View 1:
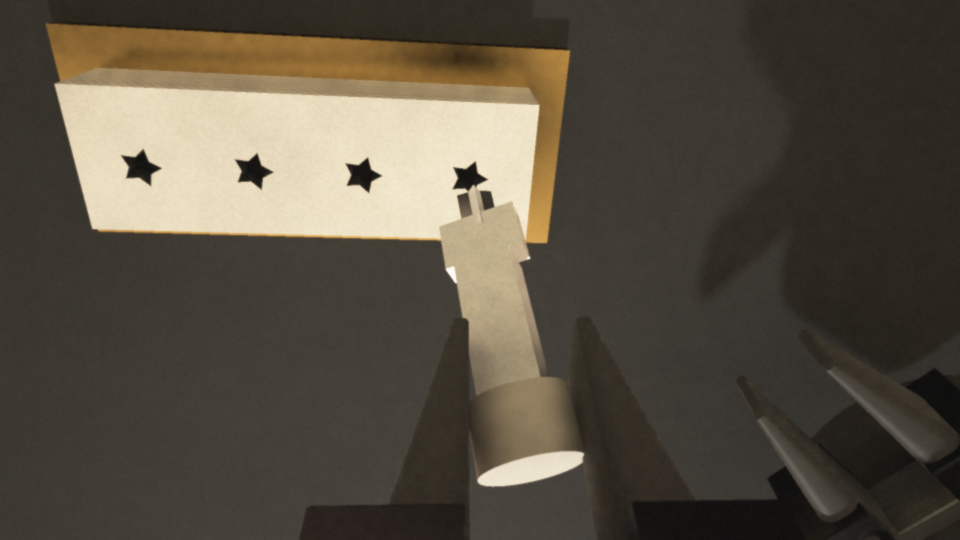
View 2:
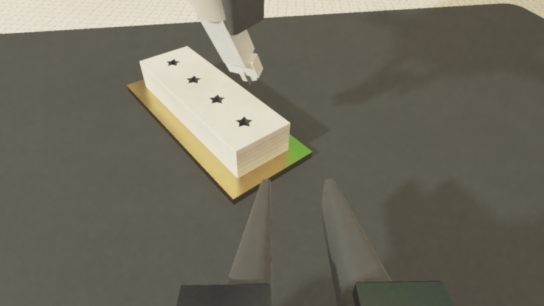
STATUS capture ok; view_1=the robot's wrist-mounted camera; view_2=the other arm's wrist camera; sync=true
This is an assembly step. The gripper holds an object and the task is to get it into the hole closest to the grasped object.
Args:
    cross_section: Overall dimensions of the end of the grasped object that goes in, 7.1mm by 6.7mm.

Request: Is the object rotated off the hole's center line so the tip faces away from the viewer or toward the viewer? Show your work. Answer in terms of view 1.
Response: Tip at (473, 196)
50 mm back along its center line: (523, 429)
If it were straight, that would be at (492, 333)
The difference has a component of 121.9 px away from the viewer
At about 5.41 px/mm, that's 121.9 / 5.41 = 22.5 mm
Its rear end leans asin(22.5 / 50) = 27° that way, so its tip points toward the viewer
=> toward
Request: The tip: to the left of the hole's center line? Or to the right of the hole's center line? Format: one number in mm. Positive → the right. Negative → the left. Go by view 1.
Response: 0.7
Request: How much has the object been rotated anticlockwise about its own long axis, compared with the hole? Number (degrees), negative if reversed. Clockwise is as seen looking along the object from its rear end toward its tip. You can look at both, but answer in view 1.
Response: 25
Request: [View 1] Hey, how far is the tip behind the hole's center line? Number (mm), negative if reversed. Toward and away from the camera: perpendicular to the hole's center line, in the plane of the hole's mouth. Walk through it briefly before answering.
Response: View 1: tip at (473, 196), hole at (468, 178)
View 2: tip at (250, 78), hole at (244, 122)
Let g be the gap along the axis, d the offset away from view 1's camera, and s the offset to the right in view 1
s ≈ 0.7 mm
In view 1 it looks 3.7 mm out along the axis: 0.34 g + 0.94 d - 0.01 s = 3.7
In view 2 it looks 20.7 mm out along the axis: 0.78 g - 0.44 d - 0.44 s = 20.7
Solving: g = 24.2 mm, d = -4.8 mm
=> -4.8
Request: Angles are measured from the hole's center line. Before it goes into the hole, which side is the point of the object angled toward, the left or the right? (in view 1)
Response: It's angled toward the left.
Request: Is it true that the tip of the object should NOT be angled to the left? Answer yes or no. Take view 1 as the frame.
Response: yes
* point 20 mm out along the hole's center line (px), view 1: (472, 210)
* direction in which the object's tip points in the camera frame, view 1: [-0.16, -0.81, 0.57]
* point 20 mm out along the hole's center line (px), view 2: (242, 89)
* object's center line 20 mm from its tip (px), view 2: (237, 51)
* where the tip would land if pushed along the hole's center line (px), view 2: (251, 118)
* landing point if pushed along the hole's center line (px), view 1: (468, 159)
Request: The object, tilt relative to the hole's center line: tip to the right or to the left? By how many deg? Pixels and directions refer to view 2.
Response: 16° right
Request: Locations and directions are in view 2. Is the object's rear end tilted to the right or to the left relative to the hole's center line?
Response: left
